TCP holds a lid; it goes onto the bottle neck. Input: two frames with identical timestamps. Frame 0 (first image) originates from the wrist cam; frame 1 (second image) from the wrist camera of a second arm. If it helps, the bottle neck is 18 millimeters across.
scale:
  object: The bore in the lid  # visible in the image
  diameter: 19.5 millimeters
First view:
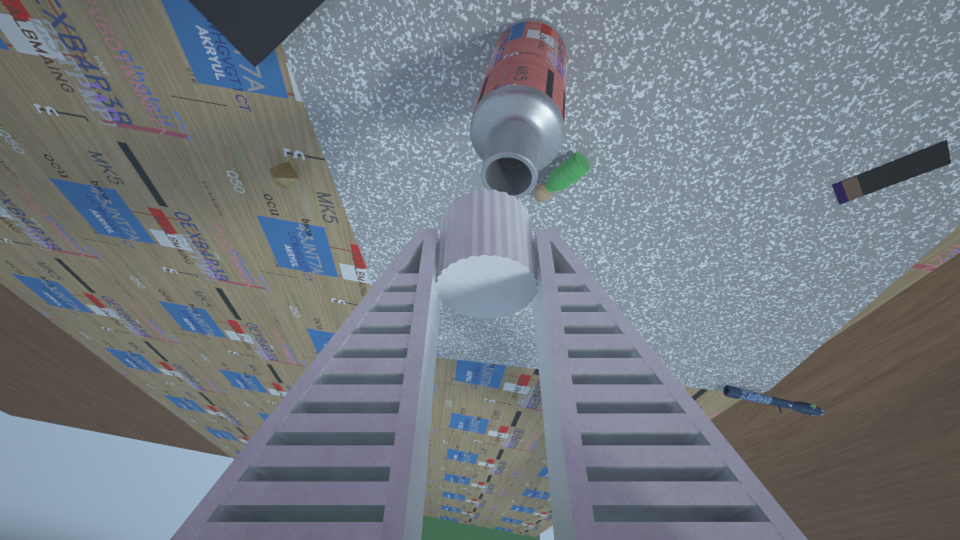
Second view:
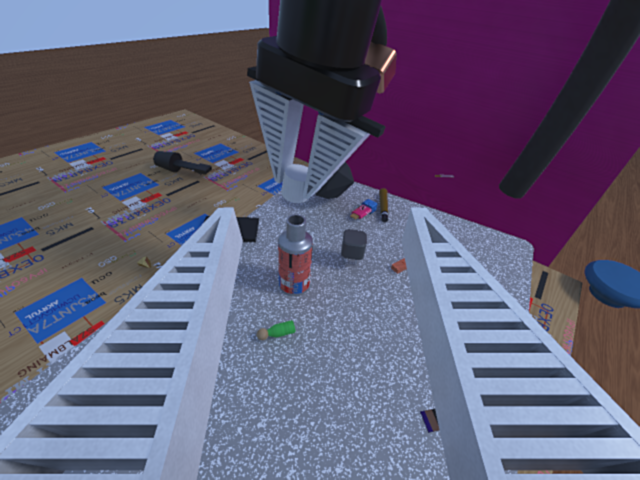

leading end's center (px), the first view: (486, 224)
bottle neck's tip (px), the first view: (508, 177)
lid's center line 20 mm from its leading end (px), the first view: (486, 282)
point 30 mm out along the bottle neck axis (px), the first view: (496, 245)
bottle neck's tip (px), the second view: (296, 219)
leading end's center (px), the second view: (295, 194)
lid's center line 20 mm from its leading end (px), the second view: (298, 174)
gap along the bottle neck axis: 25.0 mm
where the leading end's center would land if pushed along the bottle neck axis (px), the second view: (294, 217)
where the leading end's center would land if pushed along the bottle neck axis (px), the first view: (497, 169)

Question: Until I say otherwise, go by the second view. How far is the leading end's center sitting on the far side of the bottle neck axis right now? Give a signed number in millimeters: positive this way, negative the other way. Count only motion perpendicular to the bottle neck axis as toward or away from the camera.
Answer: 3.9

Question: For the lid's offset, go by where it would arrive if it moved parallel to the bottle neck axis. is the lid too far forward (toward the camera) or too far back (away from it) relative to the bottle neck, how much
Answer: too far back, 3.9 mm

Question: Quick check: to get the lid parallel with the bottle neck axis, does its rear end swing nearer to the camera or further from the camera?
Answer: further

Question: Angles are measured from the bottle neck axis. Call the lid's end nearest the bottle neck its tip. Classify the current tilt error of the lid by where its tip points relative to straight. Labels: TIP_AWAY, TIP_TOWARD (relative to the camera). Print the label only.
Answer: TIP_AWAY

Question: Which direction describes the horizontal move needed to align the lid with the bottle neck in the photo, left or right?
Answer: Right

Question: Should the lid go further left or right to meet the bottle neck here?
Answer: right

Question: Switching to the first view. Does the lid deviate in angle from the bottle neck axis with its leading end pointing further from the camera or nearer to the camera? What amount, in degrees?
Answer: further, 1°
